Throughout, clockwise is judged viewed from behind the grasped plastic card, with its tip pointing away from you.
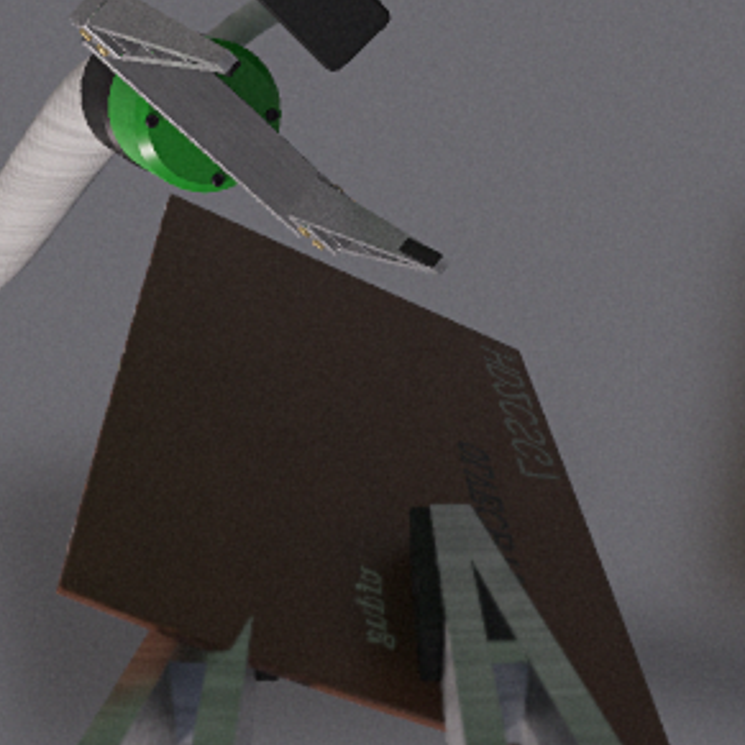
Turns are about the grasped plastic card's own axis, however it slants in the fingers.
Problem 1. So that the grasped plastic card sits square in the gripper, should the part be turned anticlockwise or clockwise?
anticlockwise
